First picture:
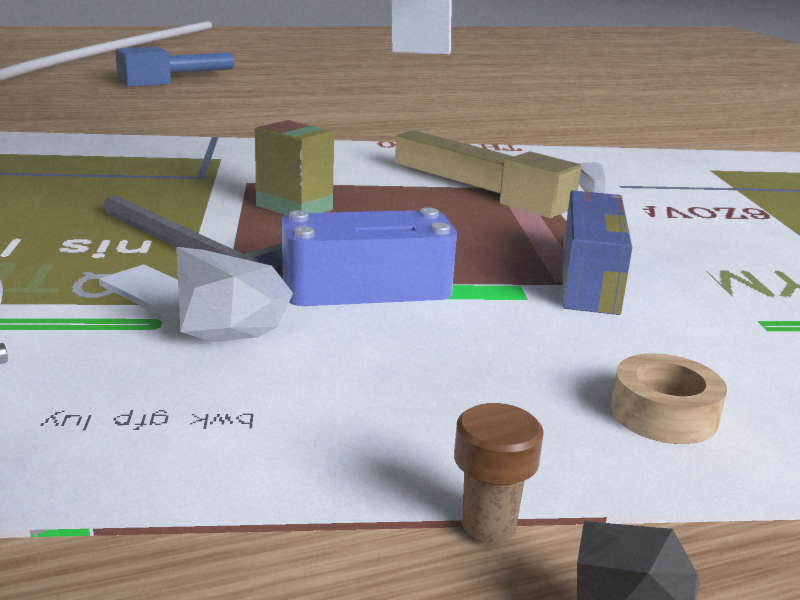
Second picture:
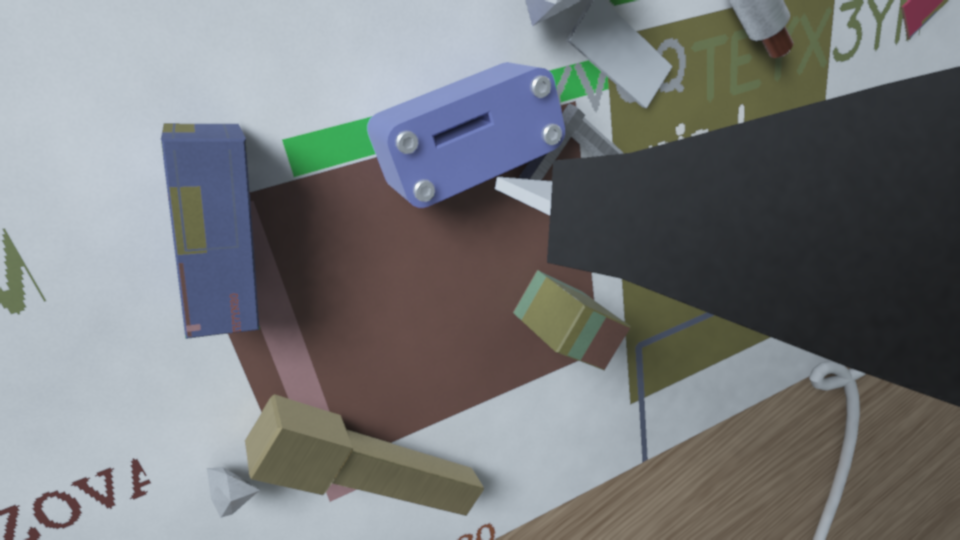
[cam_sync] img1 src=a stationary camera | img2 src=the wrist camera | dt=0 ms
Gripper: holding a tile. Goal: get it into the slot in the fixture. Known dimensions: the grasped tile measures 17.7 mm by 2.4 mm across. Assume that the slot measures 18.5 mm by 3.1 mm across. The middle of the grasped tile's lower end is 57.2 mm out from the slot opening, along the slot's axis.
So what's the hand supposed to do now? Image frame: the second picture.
Tilt the tile's tail end 3° toward the viewer, pivoting on its leading end. Roll it 28° anticlockwise, as seen from its tail end. Shift the tile 5.3 mm toward the top of the picture and 6.5 mm away from the viewer. Then slide it straight in.
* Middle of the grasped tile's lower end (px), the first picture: (421, 52)
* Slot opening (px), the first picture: (385, 229)
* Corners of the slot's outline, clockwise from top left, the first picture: (357, 228), (412, 226), (414, 230), (359, 231)
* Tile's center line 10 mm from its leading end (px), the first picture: (421, 18)
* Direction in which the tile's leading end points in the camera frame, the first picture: [0.01, 0.91, 0.42]
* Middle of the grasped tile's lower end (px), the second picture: (531, 185)
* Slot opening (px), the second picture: (463, 129)
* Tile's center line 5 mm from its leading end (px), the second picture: (544, 191)
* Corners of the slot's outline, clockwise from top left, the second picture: (434, 136), (489, 113), (492, 123), (437, 146)
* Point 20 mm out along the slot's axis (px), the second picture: (492, 142)
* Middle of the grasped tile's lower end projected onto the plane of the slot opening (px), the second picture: (437, 137)
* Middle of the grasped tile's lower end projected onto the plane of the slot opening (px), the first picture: (411, 229)
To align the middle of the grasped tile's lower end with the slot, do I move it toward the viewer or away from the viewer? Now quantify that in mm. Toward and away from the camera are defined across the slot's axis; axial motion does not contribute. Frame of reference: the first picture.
Toward, 1.1 mm
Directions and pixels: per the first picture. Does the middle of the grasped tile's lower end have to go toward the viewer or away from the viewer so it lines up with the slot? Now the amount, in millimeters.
Toward, 1.1 mm
